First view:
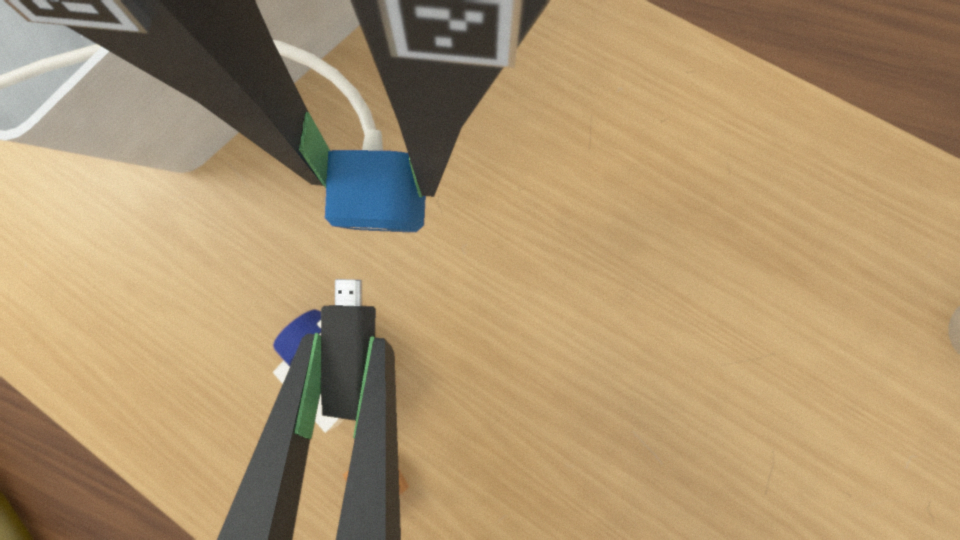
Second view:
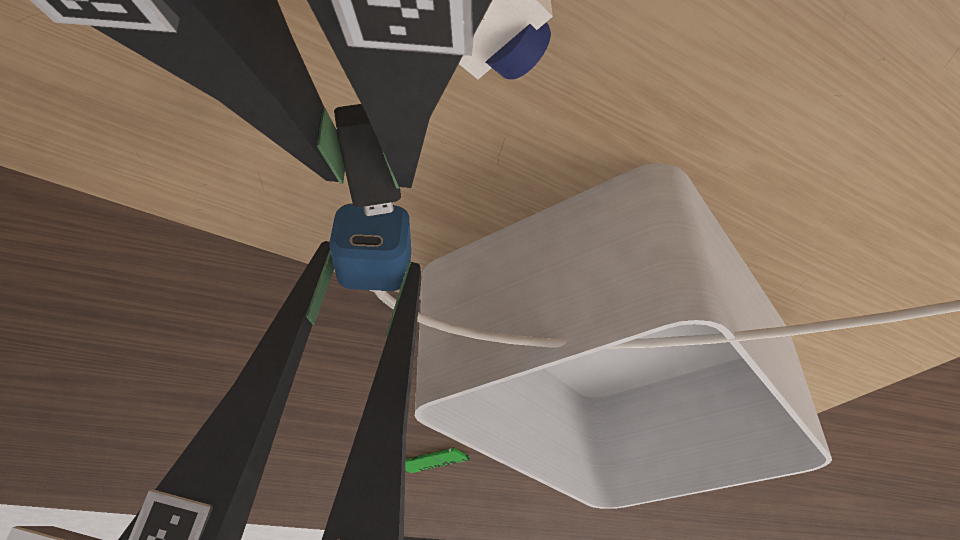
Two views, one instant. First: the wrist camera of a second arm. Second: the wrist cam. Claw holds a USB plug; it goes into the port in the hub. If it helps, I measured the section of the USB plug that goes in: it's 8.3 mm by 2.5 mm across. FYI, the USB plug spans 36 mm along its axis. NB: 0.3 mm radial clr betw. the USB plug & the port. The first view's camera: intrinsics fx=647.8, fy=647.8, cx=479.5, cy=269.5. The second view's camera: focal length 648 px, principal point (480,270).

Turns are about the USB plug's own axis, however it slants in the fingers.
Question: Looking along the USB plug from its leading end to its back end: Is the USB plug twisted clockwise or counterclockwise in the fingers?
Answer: clockwise
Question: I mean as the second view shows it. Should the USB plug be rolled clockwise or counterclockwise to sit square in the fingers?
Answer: clockwise
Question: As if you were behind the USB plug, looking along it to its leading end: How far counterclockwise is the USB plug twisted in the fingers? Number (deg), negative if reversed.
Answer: 17
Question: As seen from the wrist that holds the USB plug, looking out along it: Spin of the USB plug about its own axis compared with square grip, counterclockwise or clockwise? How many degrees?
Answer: 17° counterclockwise
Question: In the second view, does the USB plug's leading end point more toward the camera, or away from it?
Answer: away
